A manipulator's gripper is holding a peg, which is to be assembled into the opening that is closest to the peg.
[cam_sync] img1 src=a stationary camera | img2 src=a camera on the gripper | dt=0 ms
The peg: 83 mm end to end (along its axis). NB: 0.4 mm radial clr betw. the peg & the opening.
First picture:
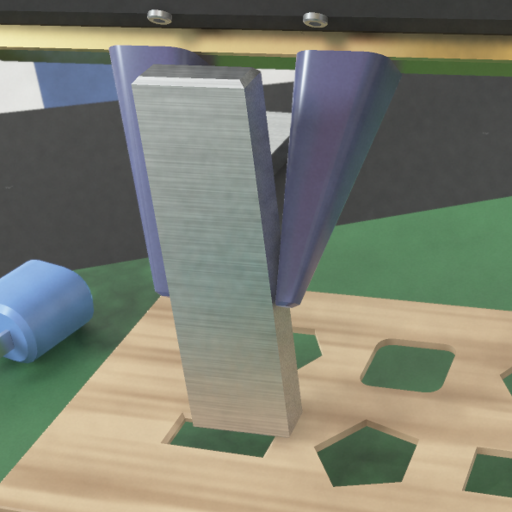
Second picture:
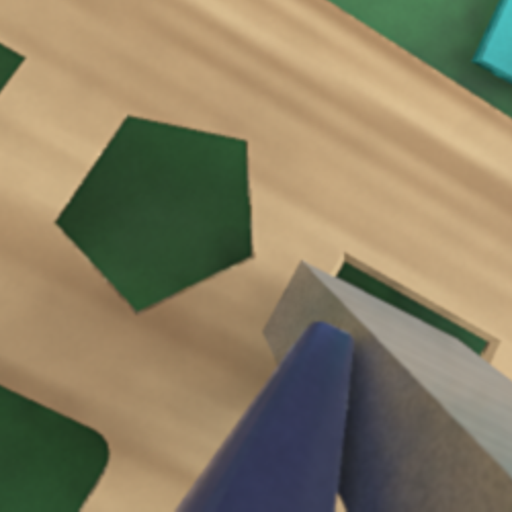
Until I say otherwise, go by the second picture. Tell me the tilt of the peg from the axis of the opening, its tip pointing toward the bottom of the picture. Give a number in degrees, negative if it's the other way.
0
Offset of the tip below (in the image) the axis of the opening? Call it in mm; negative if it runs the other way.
-1.9
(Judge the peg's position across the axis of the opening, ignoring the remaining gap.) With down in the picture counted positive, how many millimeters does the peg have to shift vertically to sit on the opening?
1.9 mm
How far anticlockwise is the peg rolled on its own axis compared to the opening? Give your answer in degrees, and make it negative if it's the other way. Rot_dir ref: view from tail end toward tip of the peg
+2
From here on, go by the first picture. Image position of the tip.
(248, 423)
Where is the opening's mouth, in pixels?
(222, 434)
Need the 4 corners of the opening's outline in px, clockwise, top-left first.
(184, 414), (278, 427), (262, 454), (165, 441)
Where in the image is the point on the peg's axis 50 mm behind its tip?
(218, 226)
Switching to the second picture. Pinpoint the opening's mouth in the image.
(402, 339)
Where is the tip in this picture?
(360, 333)
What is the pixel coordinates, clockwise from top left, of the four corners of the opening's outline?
(345, 261), (492, 344), (457, 415), (305, 333)
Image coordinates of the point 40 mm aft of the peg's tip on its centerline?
(473, 455)
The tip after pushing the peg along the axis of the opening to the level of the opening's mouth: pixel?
(355, 327)
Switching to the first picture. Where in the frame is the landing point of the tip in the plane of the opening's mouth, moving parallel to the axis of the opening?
(250, 433)
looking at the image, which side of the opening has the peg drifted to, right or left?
right
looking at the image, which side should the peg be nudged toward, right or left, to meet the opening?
left
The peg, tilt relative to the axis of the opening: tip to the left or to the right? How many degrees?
0°
